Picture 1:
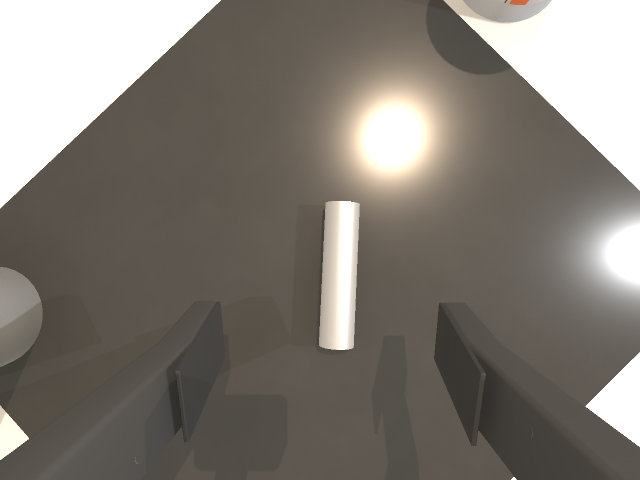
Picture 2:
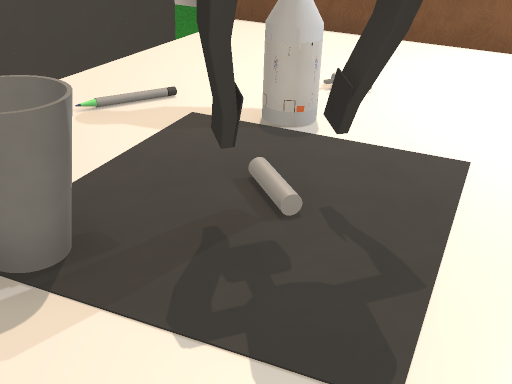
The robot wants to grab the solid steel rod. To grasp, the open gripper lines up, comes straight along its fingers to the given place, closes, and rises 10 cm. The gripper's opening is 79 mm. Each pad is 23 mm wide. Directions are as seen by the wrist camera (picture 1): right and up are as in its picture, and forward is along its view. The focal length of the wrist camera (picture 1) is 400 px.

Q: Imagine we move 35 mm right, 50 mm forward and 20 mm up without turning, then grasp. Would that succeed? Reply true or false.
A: true

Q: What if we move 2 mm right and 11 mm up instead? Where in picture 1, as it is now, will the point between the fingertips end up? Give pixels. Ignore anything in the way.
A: (334, 300)
